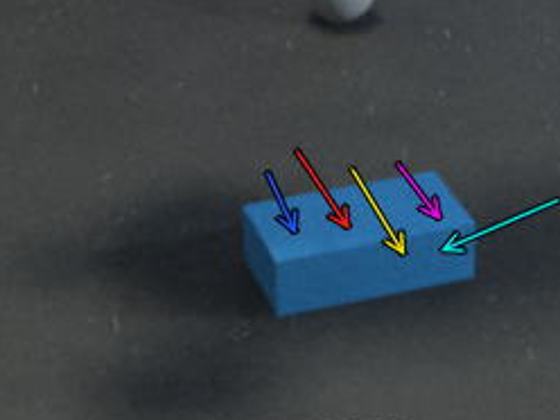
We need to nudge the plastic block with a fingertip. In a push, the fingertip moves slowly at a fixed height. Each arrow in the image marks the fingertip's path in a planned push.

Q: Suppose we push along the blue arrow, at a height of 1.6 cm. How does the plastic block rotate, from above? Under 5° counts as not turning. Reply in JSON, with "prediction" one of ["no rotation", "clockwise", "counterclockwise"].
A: {"prediction": "counterclockwise"}
